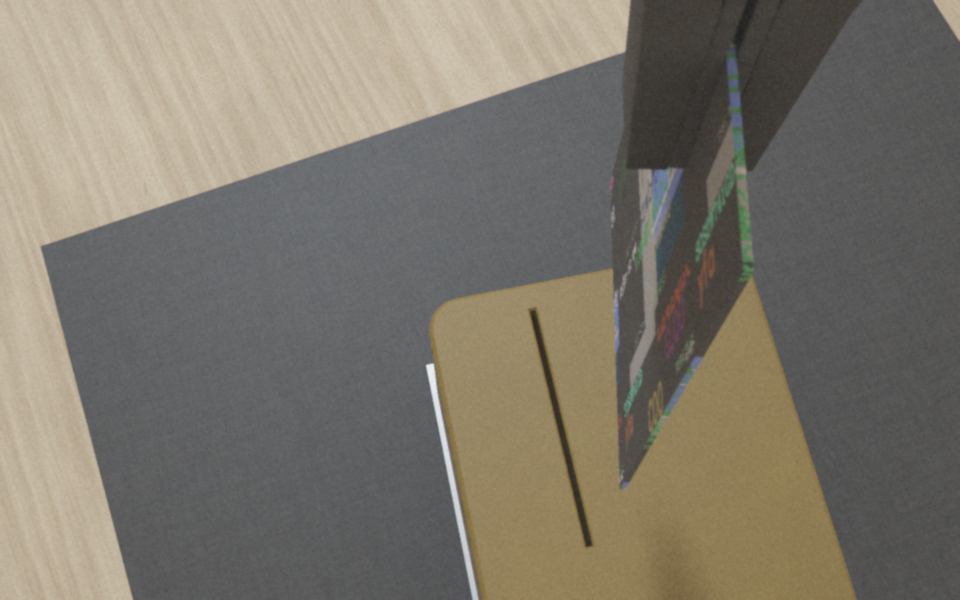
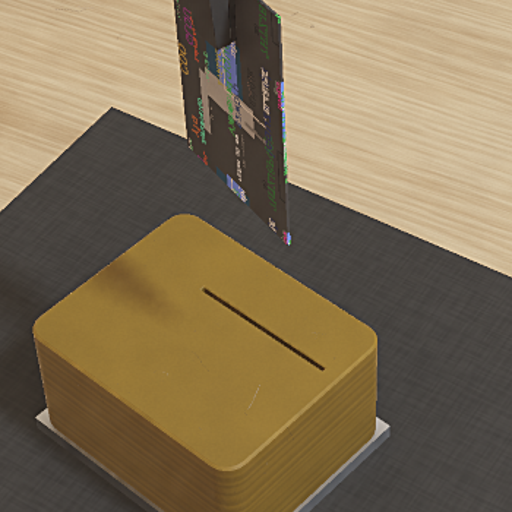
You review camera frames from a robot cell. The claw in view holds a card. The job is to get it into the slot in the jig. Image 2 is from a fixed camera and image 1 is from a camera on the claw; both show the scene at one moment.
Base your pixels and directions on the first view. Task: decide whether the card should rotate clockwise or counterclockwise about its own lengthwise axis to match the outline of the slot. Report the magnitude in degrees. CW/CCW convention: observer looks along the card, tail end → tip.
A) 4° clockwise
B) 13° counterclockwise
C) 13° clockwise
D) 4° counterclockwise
B

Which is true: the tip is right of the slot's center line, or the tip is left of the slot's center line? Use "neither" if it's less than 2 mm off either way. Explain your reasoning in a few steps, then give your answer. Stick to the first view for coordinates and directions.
Tip at (617, 328), slot at (559, 423)
Gap along the axis ≈ 63.4 mm
Pushed straight in, it lands at (584, 429)
Its miss has a component of 25.7 px right
Scale that way ≈ 4.6 px/mm
Offset = 25.7 / 4.6 = 5.6 mm
So: right

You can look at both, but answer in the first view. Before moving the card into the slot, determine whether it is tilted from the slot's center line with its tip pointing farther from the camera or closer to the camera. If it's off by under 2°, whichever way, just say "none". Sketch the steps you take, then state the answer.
Tip at (617, 328)
50 mm back along its center line: (666, 187)
If it were straight, that would be at (661, 187)
The difference has a component of 1.9 px farther from the camera
At about 7.11 px/mm, that's 1.9 / 7.11 = 0.3 mm
Its tail end leans asin(0.3 / 50) = 0° that way
So: none
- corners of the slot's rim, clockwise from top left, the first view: (530, 313), (536, 311), (592, 542), (585, 543)
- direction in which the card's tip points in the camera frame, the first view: [-0.01, 0.37, 0.93]
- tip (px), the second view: (237, 194)
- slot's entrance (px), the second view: (261, 327)
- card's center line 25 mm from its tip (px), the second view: (233, 133)
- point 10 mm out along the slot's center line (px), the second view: (260, 307)
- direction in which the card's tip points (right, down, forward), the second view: [0.02, 0.70, 0.72]
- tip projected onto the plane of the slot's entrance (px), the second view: (245, 332)
